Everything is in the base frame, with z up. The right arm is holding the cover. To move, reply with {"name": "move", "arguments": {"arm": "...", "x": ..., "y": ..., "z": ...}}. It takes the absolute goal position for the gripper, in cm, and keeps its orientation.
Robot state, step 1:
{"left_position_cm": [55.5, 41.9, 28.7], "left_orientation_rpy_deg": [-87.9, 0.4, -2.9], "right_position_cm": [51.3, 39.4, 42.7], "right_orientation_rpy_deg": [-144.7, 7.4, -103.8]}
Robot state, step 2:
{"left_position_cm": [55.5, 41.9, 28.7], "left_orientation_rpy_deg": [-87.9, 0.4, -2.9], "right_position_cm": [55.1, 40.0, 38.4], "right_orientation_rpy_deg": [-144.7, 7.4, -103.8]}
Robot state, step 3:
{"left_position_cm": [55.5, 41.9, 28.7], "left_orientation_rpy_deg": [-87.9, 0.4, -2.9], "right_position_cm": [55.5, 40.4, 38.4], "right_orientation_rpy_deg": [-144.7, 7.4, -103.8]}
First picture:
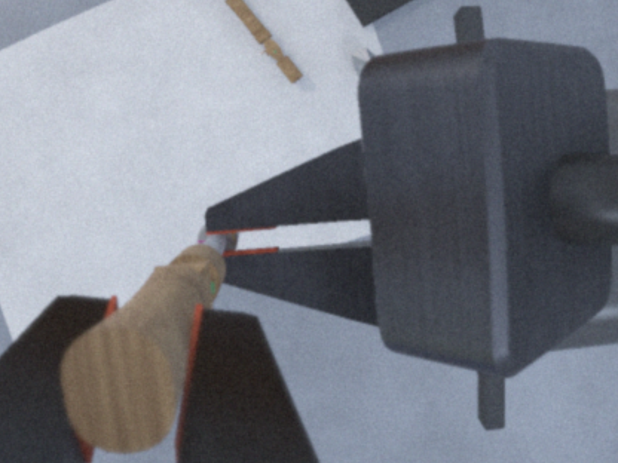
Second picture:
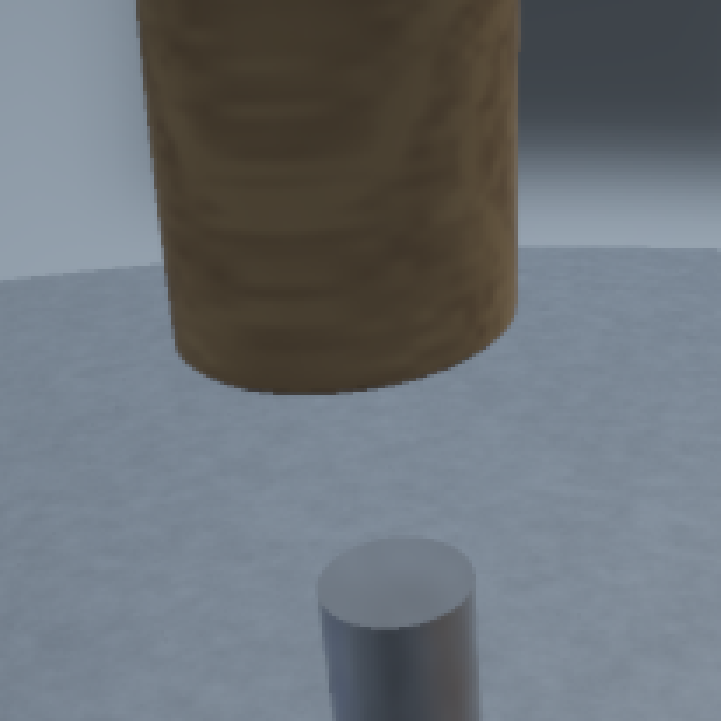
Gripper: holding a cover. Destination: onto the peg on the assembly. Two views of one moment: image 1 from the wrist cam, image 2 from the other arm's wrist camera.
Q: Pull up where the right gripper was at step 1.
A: [51.3, 39.4, 42.7]
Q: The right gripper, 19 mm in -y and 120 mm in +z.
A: {"name": "move", "arguments": {"arm": "right", "x": 55.5, "y": 38.5, "z": 50.4}}
